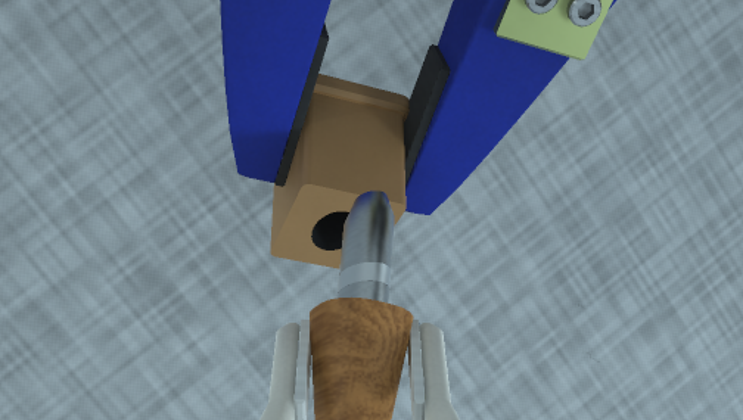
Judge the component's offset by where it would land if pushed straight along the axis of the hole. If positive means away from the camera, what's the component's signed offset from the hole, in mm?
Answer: -21.7 mm
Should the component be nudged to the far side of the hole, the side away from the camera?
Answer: Yes
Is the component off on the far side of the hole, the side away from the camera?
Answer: No
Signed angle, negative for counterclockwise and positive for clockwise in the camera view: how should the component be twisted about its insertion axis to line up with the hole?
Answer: -8°
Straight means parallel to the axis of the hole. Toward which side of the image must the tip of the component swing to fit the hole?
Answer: Left
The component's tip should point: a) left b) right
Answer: a
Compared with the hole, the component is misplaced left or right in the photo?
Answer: Right
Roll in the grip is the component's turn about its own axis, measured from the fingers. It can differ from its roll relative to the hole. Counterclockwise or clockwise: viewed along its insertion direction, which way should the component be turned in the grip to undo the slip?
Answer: It should be turned counterclockwise in the grip.
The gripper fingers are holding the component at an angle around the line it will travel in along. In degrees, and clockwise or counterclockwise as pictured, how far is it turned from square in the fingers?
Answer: 27 degrees, clockwise
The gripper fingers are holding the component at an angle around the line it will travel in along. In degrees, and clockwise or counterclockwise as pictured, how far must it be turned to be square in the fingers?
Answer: 27 degrees, counterclockwise
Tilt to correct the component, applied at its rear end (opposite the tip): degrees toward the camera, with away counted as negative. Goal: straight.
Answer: 10°
